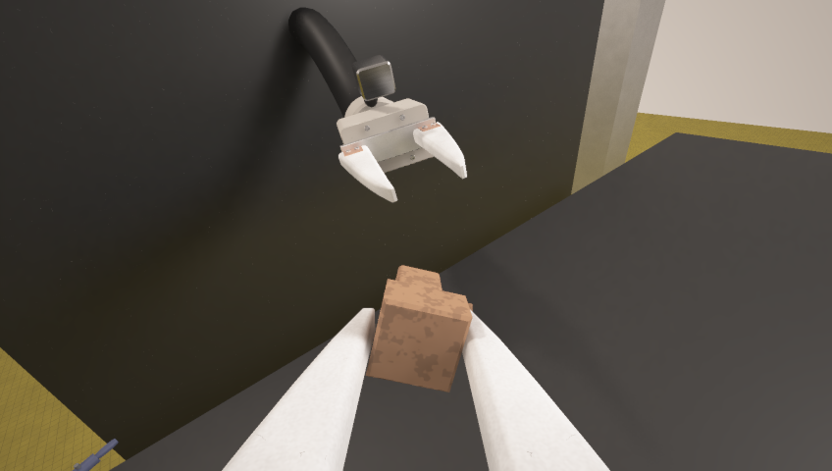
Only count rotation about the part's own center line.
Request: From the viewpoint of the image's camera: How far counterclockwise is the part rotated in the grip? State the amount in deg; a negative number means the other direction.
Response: -13

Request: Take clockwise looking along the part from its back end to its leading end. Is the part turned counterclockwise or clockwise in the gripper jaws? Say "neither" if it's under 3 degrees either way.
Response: Clockwise

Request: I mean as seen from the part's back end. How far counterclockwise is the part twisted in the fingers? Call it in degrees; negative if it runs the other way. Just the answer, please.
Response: -13

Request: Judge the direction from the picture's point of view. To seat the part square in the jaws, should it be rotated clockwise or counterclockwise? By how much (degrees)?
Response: Counterclockwise, 13 degrees
